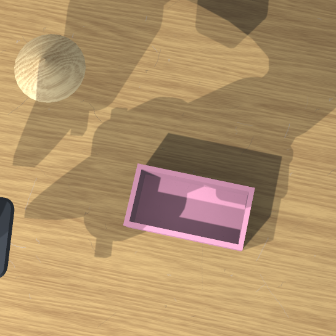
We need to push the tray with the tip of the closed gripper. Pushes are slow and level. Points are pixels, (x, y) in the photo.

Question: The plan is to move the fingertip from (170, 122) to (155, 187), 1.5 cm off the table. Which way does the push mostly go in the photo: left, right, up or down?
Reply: down

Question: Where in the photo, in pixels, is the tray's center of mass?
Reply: (190, 208)

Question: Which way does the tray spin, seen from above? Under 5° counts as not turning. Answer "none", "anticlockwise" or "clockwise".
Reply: anticlockwise
